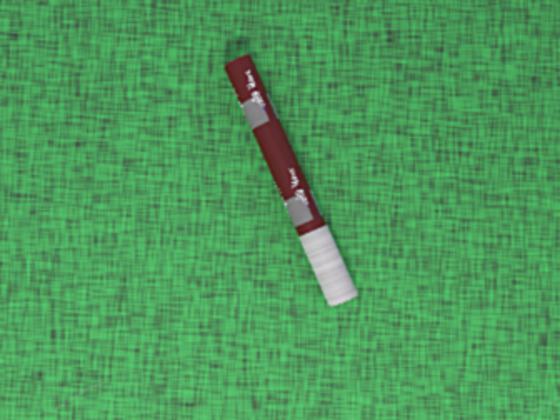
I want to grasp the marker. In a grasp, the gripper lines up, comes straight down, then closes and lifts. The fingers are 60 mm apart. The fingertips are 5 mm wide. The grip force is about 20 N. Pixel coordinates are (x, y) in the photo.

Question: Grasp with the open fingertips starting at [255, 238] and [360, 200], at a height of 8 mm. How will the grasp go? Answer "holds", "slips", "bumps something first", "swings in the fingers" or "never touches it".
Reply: holds
